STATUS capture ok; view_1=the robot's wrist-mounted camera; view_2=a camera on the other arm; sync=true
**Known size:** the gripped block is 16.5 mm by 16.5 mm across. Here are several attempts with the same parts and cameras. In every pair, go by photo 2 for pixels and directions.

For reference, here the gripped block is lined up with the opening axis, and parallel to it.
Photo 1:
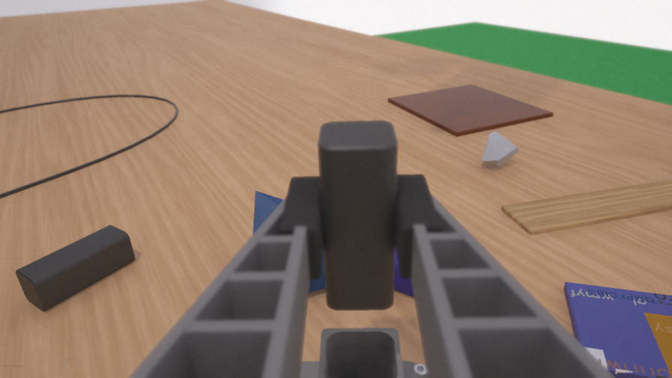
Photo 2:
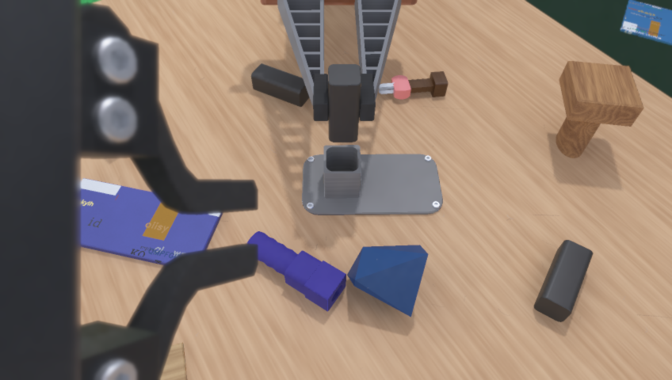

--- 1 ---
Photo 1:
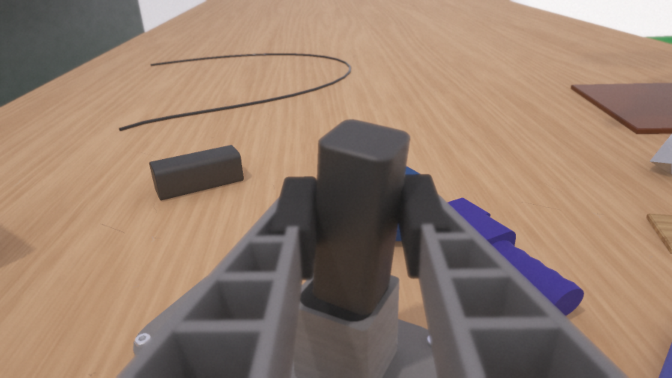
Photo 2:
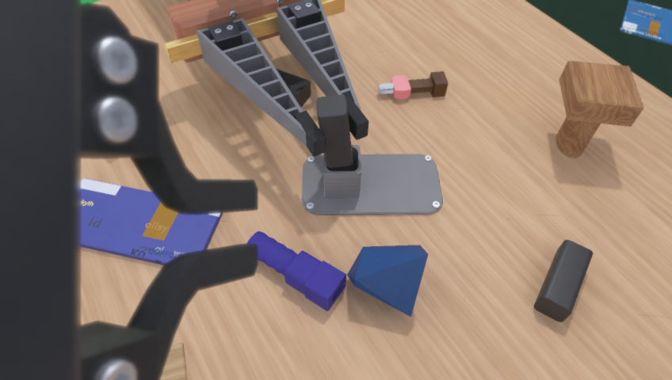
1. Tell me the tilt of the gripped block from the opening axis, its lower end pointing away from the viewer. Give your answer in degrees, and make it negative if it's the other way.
-1
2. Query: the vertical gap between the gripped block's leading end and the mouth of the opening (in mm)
2 mm

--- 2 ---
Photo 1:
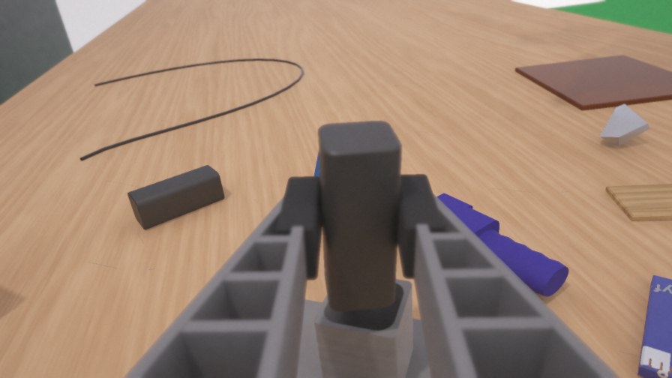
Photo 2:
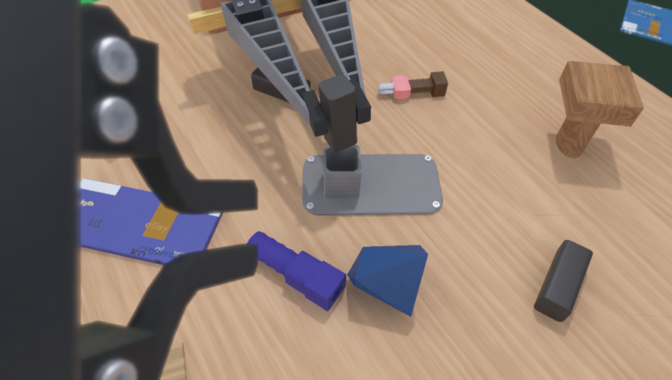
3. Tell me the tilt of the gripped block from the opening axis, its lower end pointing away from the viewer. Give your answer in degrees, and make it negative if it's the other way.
1
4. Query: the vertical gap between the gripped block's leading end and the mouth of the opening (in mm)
10 mm

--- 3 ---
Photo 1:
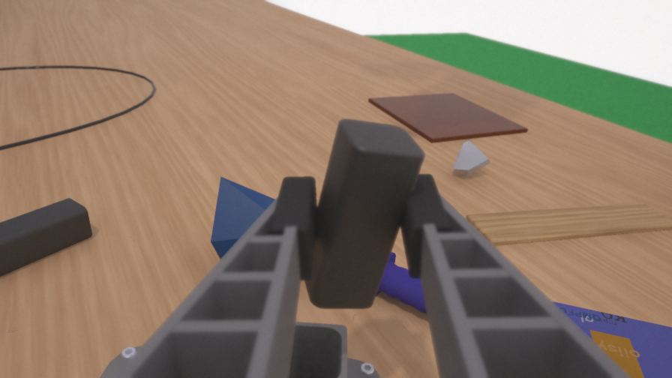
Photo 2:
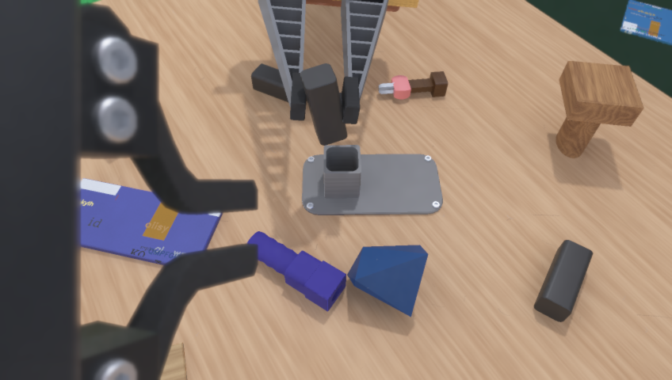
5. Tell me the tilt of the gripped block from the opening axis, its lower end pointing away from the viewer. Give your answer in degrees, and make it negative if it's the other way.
0
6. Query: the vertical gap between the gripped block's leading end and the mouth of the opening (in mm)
23 mm

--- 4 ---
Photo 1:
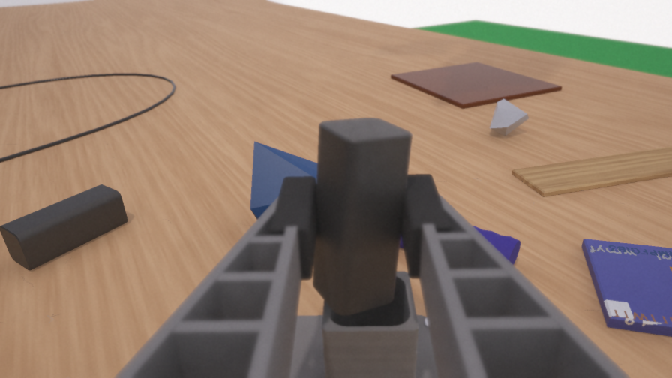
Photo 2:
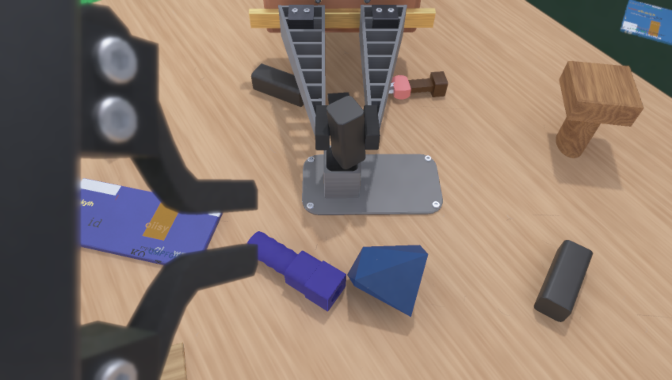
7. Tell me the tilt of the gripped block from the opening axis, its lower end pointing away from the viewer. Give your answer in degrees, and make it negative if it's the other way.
5
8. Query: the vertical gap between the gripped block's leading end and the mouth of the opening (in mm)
3 mm

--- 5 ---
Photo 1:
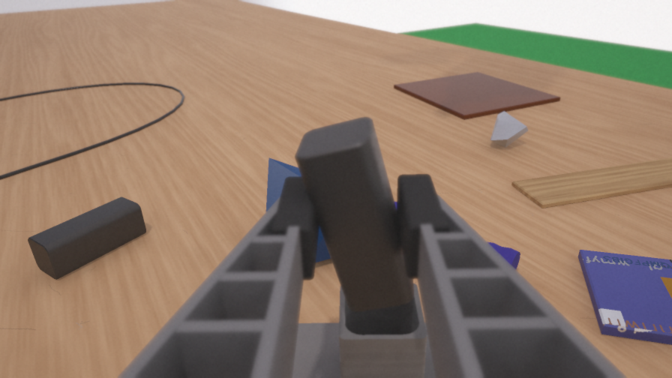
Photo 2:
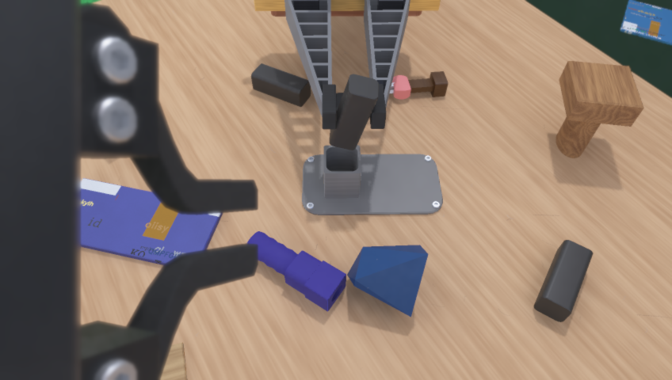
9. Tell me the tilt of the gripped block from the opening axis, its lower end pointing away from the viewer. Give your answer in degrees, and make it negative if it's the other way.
-1
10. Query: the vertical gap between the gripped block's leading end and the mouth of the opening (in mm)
12 mm
